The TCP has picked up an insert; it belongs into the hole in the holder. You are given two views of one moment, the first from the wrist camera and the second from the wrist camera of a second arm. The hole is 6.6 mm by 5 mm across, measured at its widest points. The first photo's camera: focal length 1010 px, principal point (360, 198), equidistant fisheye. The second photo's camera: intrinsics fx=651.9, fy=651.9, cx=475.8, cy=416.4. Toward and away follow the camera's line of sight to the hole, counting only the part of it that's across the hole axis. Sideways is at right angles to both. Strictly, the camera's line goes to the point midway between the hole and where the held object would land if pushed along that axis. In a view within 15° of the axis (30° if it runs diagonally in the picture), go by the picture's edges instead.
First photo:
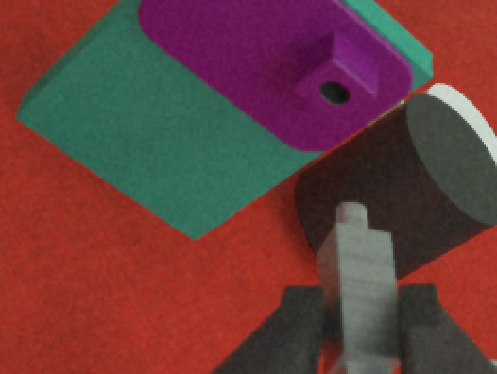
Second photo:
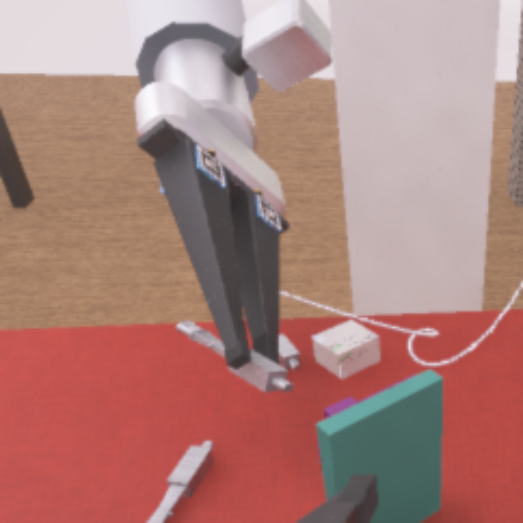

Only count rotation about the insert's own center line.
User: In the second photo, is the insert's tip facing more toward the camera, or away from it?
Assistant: toward

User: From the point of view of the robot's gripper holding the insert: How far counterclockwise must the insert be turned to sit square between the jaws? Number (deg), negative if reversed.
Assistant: 24

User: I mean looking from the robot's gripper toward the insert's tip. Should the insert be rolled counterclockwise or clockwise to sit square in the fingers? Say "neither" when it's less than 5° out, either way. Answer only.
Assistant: counterclockwise
